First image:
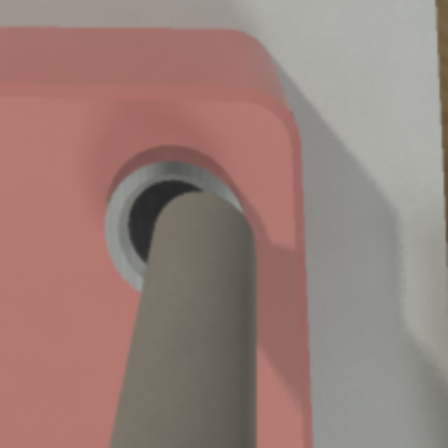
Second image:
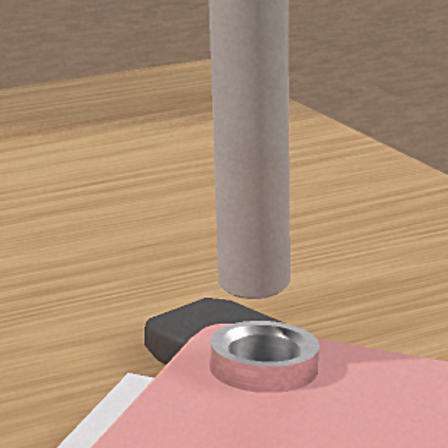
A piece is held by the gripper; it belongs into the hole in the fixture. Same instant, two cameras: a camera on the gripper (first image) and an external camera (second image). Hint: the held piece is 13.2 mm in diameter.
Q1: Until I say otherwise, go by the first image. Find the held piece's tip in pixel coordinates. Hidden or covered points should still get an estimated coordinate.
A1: [204, 240]
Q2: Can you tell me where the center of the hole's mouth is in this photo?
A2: [175, 232]
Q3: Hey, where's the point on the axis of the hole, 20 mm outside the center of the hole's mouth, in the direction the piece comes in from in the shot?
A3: [180, 315]
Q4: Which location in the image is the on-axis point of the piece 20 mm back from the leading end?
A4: [196, 325]
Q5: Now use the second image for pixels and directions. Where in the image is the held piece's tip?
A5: [254, 284]
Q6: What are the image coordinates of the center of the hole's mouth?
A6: [265, 343]
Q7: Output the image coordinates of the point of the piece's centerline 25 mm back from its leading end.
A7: [251, 157]
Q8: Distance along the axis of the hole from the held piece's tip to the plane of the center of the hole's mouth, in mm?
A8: 9.5 mm
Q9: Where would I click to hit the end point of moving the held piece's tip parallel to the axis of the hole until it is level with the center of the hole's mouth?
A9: [252, 331]
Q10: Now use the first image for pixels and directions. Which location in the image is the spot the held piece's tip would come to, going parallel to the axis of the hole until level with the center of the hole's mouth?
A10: [200, 206]
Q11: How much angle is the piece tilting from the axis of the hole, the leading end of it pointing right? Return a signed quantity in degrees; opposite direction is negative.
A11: 6
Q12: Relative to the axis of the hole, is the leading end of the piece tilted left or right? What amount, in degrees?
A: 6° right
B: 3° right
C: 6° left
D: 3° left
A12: A
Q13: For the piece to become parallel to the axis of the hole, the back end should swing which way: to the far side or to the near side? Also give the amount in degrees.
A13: 2° to the far side
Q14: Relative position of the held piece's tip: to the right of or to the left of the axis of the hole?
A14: right
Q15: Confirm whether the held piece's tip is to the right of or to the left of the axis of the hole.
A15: right
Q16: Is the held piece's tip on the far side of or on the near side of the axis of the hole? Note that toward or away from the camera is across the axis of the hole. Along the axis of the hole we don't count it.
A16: near side
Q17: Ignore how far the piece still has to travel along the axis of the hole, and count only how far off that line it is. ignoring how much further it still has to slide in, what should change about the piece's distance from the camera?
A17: make it farther
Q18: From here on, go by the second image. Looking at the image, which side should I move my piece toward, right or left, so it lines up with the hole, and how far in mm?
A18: Right, 2.5 mm
